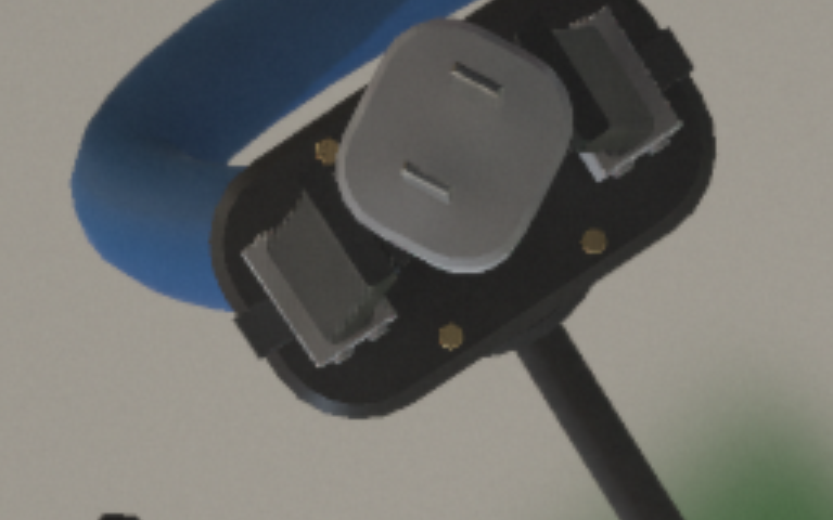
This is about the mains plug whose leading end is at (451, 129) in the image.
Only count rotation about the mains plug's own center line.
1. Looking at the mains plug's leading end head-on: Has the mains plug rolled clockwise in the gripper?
No

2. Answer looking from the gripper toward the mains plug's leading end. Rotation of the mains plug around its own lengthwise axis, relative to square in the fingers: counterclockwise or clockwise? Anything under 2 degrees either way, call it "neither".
Clockwise
